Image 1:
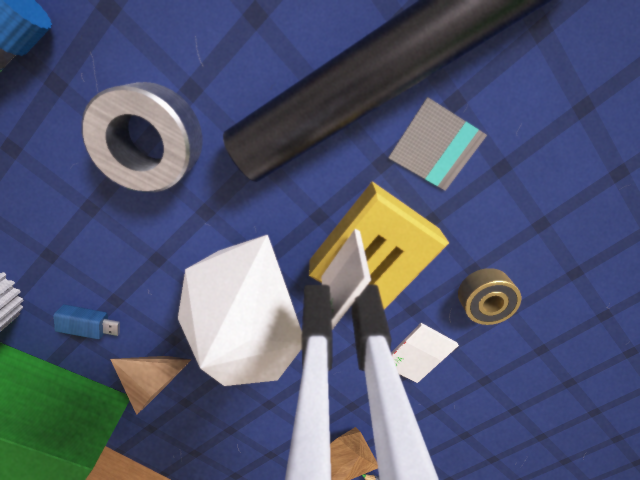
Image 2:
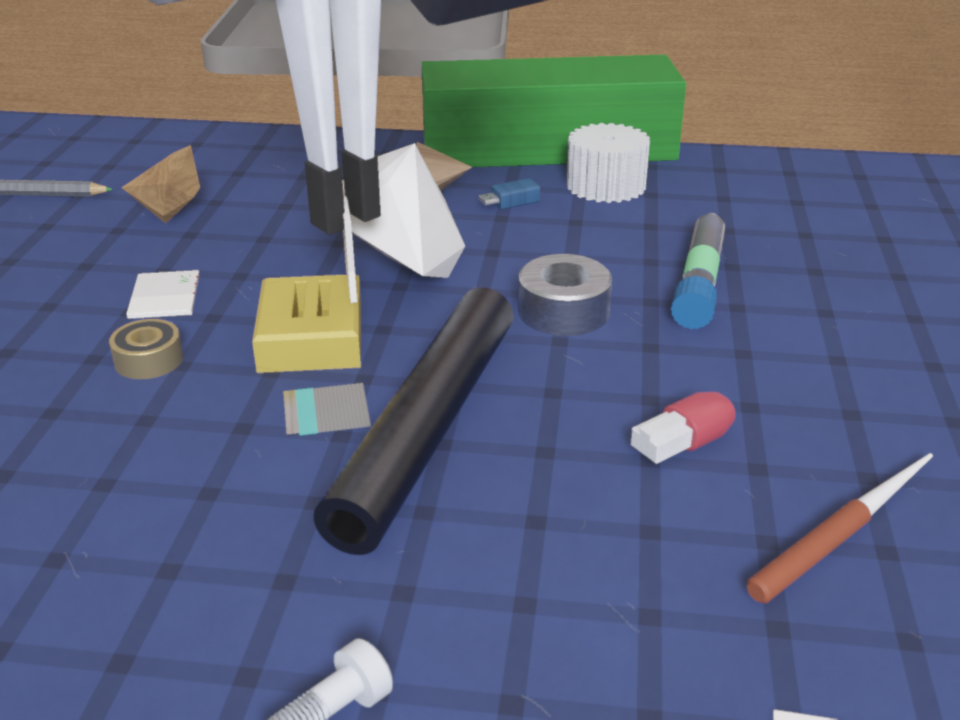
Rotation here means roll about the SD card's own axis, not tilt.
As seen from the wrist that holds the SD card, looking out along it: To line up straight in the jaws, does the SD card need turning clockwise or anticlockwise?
anticlockwise
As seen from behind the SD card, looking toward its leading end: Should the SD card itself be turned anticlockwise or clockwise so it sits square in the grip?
anticlockwise
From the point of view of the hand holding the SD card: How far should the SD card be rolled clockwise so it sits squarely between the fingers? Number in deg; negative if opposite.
-30
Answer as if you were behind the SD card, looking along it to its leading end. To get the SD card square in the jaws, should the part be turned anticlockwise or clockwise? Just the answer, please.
anticlockwise
